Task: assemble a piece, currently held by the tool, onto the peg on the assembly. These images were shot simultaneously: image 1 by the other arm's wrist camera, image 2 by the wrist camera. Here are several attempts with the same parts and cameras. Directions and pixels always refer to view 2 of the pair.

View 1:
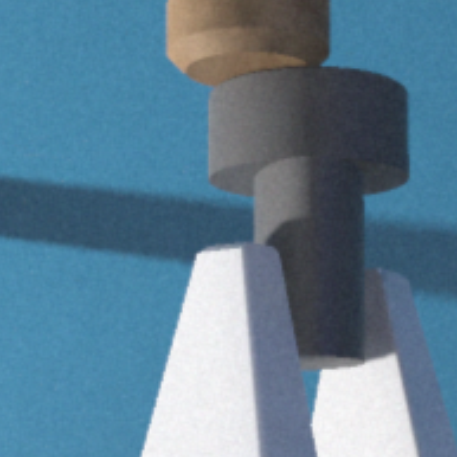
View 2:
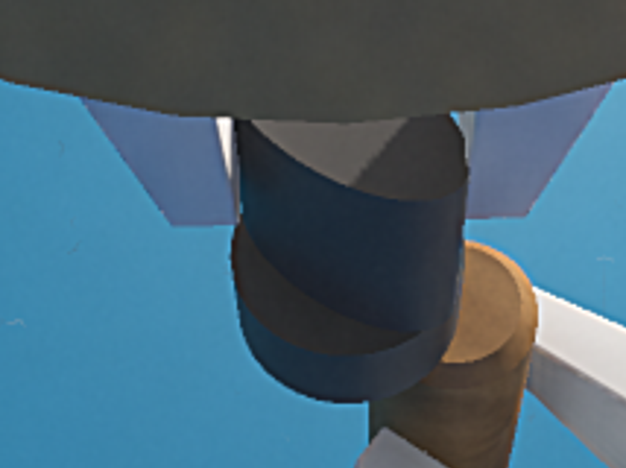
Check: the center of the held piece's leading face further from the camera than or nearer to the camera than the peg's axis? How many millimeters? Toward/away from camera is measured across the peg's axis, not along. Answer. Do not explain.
1 mm nearer
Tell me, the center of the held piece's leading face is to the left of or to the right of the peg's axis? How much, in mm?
11 mm left
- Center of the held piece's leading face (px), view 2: (348, 305)
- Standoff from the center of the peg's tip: 0 mm

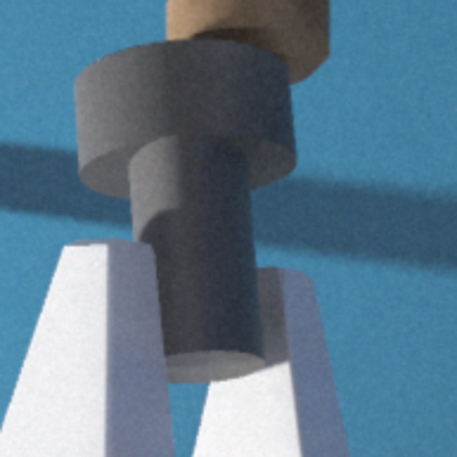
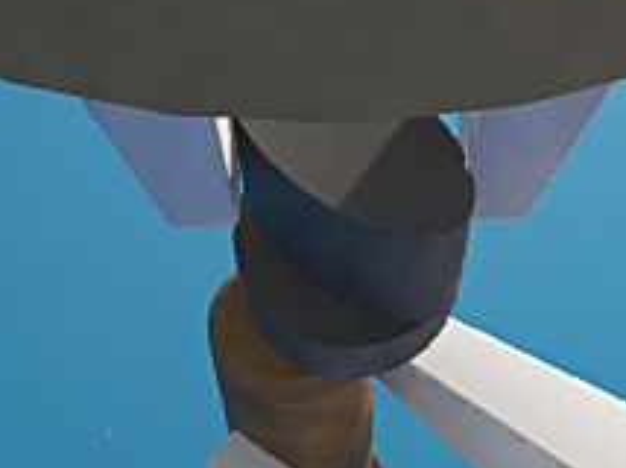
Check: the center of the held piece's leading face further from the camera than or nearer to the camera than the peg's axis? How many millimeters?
4 mm further
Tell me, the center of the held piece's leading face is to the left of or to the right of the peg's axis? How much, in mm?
7 mm right
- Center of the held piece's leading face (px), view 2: (350, 272)
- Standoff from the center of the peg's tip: 2 mm

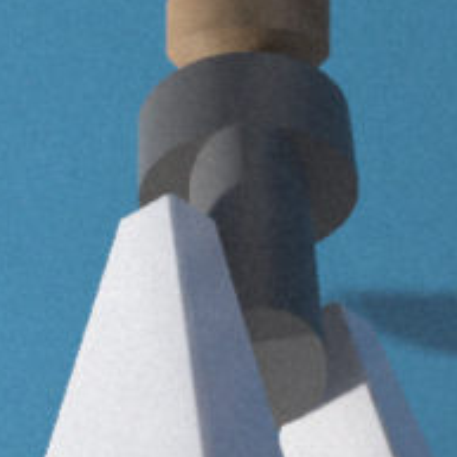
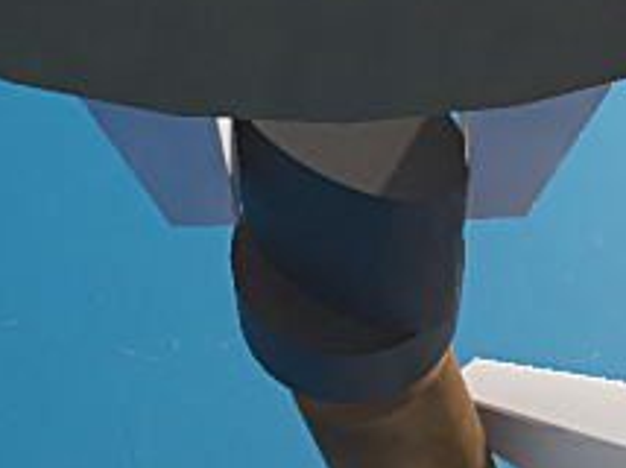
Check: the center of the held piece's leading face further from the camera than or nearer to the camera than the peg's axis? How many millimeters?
0 mm
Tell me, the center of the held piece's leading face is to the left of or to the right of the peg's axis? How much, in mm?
1 mm right
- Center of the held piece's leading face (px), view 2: (348, 305)
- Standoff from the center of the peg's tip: 6 mm
